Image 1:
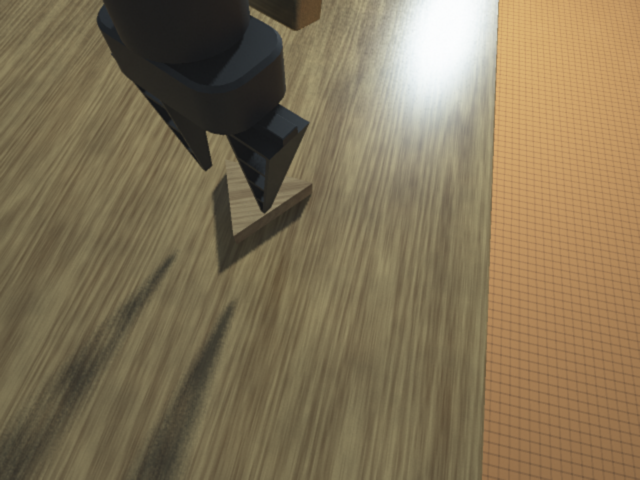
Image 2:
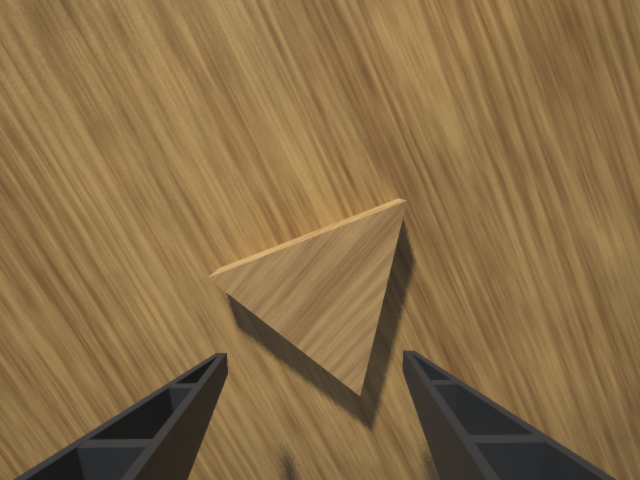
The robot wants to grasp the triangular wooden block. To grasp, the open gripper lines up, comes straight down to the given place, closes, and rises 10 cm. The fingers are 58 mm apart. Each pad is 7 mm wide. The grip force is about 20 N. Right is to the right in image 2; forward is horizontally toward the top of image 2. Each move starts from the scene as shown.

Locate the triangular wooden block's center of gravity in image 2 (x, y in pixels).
(324, 288)

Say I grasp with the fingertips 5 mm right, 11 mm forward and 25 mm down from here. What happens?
A finger hits the triangular wooden block on the way in.

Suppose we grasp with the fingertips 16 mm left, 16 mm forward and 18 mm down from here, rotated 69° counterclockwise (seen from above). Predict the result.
The fingers miss it, and close on air.
